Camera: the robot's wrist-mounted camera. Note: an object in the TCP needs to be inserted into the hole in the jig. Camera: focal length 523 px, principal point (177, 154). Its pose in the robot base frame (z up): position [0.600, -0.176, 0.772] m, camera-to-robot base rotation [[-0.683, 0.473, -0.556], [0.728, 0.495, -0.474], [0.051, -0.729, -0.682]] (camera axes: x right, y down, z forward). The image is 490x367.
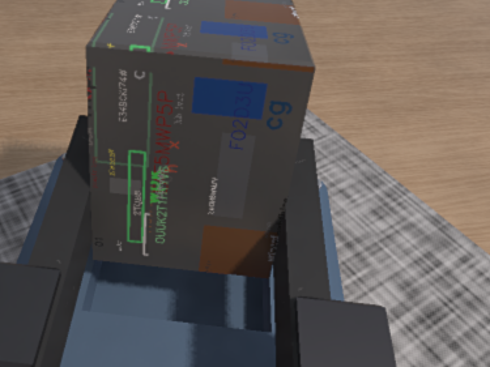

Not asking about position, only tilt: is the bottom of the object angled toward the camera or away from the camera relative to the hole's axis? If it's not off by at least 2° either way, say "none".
toward
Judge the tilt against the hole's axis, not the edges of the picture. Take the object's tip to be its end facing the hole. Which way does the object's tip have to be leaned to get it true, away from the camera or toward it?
Away
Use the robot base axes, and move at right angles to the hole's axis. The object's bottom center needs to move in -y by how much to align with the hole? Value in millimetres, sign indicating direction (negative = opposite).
-1.4
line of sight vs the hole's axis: 37°
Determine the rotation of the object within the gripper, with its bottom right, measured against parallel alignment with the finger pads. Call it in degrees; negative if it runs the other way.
0
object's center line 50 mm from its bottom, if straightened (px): (199, 89)
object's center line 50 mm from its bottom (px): (199, 72)
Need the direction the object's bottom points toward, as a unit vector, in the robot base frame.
[0.14, 0.12, -0.98]
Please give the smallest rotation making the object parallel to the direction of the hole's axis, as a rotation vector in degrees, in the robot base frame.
[-7, 8, 0]
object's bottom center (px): (186, 215)
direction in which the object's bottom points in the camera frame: [-0.06, 0.84, 0.54]
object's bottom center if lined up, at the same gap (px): (186, 220)
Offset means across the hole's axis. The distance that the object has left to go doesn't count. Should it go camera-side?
Yes.
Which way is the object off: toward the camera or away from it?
Away from the camera, 2.1 mm.
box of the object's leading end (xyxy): [96, 166, 266, 278]
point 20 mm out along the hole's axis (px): (188, 205)
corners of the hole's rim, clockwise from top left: (116, 176), (266, 192), (271, 332), (81, 310)
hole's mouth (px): (184, 244)
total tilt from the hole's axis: 11°
